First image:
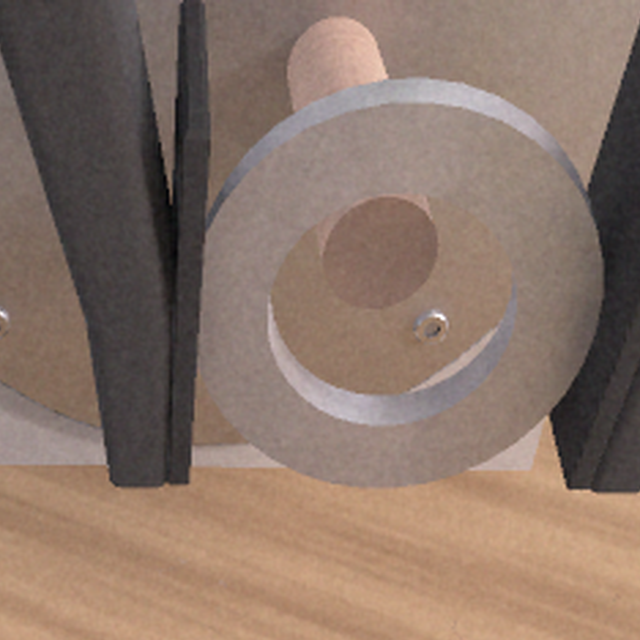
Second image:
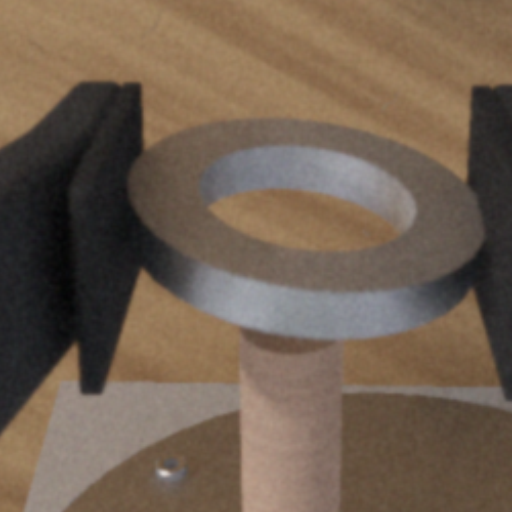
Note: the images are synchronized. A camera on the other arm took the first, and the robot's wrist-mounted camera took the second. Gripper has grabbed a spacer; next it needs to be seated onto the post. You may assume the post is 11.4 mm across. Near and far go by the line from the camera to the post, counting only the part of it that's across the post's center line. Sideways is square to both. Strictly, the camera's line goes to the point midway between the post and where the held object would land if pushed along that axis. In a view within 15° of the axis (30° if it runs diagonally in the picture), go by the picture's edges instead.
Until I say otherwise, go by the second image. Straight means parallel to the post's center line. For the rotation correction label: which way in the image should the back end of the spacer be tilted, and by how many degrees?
Left, 7°

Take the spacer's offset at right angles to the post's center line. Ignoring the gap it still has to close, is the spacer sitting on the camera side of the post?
Yes

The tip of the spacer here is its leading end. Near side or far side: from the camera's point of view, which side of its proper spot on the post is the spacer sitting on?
Near side

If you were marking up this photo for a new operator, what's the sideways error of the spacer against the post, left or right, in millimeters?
Right, 1.0 mm

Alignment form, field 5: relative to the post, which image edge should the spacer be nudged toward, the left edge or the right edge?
Left edge
